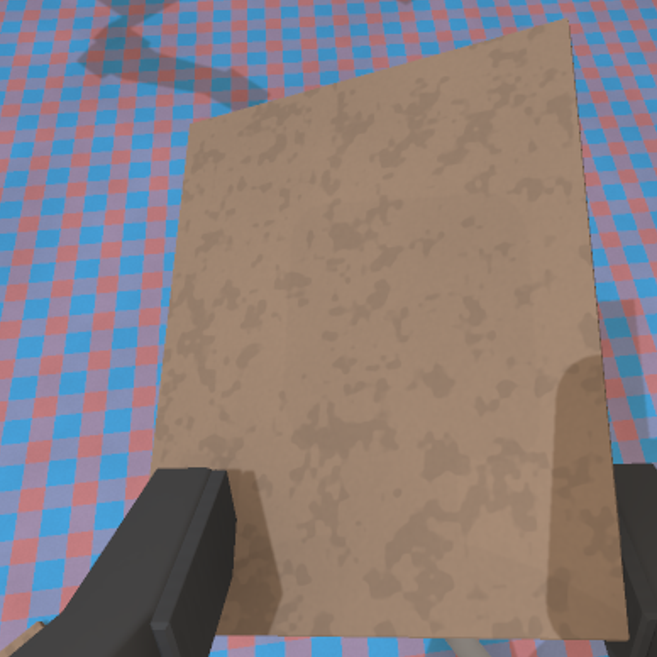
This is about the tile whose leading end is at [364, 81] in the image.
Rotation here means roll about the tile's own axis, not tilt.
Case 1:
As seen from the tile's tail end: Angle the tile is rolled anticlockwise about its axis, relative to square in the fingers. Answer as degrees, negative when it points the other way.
20.8

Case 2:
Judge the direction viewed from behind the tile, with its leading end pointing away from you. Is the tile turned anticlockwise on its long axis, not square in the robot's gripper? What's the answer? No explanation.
yes

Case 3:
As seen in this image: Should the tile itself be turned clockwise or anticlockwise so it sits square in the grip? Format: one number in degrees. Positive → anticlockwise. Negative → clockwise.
-20.8

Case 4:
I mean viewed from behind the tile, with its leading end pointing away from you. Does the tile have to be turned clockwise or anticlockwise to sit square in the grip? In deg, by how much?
20.8° clockwise
